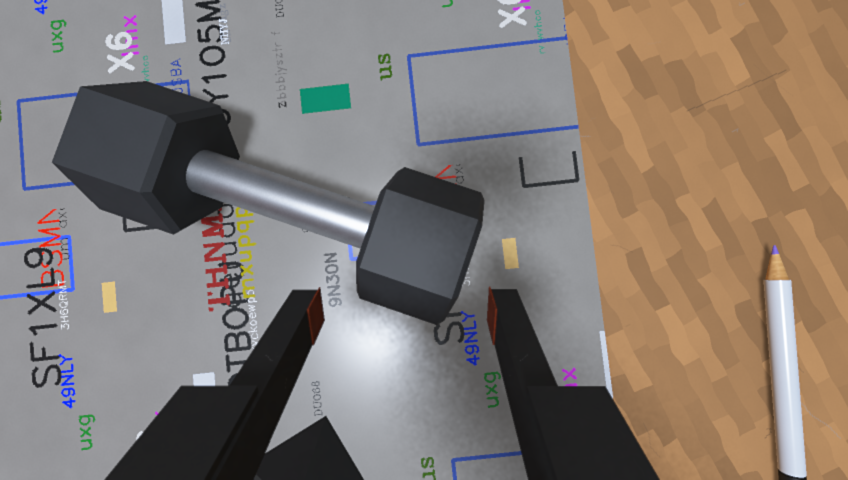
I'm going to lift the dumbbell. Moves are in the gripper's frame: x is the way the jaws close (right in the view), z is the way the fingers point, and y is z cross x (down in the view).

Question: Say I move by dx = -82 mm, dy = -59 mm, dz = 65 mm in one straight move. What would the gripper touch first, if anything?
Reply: The dumbbell

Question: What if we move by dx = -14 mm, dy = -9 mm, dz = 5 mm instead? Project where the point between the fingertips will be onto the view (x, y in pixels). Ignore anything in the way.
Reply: [371, 278]

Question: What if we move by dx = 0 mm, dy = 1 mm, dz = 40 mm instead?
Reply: [409, 260]

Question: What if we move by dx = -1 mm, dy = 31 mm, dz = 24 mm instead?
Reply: [407, 331]

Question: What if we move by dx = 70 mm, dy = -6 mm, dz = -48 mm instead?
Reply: [650, 379]

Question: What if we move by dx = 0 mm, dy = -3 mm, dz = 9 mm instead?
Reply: [406, 286]

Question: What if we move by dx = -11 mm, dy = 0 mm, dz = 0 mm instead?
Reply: [377, 303]

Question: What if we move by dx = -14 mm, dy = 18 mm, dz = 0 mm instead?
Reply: [373, 339]

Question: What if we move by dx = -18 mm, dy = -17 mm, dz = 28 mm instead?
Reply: [368, 238]
